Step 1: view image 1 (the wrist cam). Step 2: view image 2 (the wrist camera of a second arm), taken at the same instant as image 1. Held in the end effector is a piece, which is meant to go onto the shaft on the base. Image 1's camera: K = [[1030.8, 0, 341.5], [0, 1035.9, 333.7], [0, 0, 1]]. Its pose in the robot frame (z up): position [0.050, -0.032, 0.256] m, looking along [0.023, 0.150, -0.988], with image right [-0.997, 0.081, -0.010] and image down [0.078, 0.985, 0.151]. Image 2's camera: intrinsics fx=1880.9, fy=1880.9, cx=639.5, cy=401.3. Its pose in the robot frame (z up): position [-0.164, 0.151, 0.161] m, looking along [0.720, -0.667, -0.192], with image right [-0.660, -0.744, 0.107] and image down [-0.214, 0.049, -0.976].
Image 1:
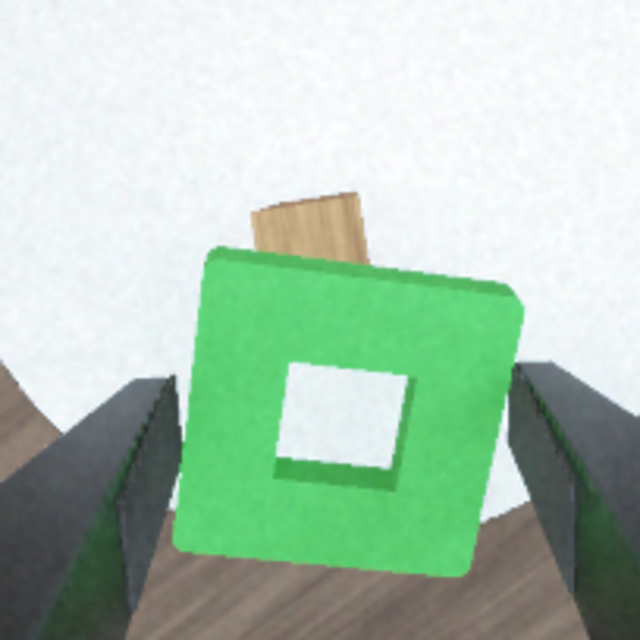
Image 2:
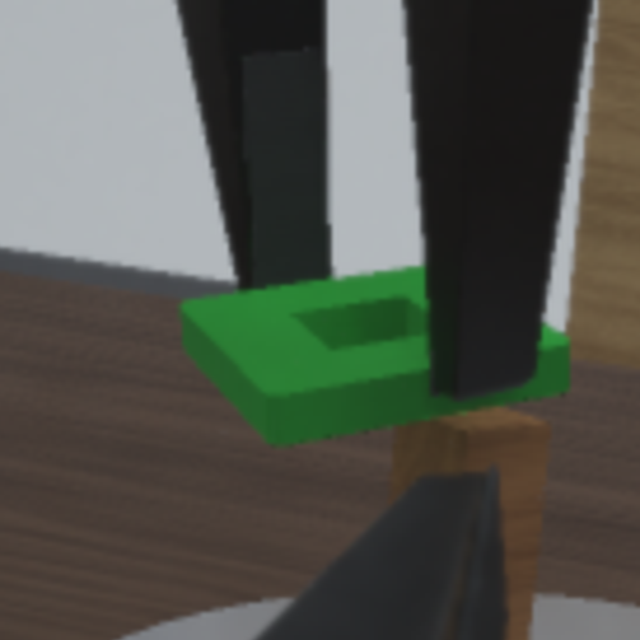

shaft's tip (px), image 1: (313, 259)
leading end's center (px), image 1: (340, 407)
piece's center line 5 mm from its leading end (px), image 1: (343, 422)
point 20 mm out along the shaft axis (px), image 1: (307, 272)
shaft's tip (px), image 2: (474, 415)
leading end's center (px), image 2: (372, 369)
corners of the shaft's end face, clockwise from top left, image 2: (396, 407), (479, 400), (551, 423), (468, 431)
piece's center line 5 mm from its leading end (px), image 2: (370, 336)
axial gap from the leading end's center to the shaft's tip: 8.4 mm
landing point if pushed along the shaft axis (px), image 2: (367, 427)
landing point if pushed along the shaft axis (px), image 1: (341, 395)
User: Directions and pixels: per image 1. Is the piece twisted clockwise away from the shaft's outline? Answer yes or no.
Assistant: Yes
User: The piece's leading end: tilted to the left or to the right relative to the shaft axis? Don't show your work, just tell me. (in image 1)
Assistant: left
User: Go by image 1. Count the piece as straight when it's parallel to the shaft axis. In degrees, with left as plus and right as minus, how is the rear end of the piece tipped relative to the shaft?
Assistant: -5°
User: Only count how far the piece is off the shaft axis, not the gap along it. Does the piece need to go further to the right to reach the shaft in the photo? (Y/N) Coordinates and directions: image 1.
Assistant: N
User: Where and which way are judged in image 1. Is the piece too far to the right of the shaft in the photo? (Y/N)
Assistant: Y
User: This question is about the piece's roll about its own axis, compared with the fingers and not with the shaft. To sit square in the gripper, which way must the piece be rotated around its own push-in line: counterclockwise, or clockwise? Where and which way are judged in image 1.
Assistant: It must be rotated counterclockwise, by 11 degrees.
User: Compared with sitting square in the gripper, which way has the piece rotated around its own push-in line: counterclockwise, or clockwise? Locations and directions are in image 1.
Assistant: It has rotated clockwise, by 11 degrees.
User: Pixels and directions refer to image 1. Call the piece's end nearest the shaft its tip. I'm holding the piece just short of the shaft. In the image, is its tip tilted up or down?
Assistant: Up
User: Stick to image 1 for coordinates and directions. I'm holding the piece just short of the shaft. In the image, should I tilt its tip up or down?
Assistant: Down
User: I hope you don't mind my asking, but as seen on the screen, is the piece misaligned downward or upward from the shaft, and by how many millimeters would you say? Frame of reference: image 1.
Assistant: Downward, 20.6 mm
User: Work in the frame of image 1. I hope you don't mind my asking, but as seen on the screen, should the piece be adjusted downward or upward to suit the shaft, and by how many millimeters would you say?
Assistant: Upward, 20.6 mm
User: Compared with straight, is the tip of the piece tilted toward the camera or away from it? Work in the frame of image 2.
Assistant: The tip is tilted 10° away from the camera.
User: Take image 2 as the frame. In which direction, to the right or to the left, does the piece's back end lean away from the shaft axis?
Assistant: left
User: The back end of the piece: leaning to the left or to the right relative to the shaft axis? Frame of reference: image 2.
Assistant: left
